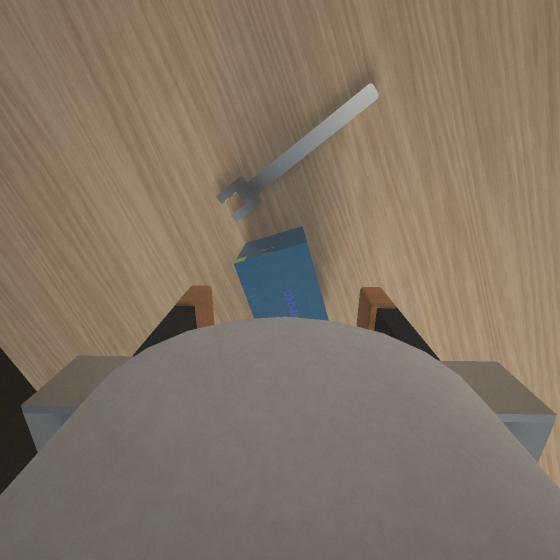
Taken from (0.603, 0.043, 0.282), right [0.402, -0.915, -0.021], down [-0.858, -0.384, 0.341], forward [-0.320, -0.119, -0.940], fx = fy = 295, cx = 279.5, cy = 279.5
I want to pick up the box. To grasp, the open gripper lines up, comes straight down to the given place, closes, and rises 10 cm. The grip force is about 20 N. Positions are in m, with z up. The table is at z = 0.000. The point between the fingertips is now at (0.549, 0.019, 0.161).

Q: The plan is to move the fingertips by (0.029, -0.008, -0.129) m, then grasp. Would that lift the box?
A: No

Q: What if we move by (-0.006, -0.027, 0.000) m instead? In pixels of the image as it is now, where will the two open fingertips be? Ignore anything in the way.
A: (263, 343) and (402, 345)

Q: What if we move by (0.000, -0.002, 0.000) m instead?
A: (217, 312) and (360, 314)
